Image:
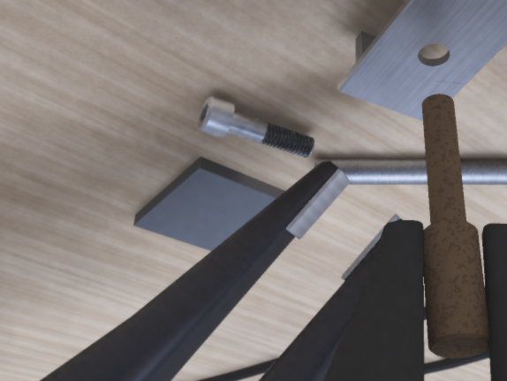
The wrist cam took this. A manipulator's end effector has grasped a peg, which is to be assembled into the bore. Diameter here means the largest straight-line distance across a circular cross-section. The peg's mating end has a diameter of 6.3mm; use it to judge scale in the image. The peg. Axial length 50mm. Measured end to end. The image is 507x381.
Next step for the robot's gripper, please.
It's lined up and straight, so slide it straight in.
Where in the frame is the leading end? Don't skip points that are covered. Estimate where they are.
(437, 104)
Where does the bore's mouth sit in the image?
(433, 55)
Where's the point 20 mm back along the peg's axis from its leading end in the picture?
(445, 190)
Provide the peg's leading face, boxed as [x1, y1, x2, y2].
[421, 93, 454, 114]
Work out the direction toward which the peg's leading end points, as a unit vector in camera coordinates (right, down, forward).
[-0.04, -0.82, 0.57]
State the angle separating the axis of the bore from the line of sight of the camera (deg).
47
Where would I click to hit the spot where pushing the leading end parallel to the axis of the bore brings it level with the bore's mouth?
(433, 55)
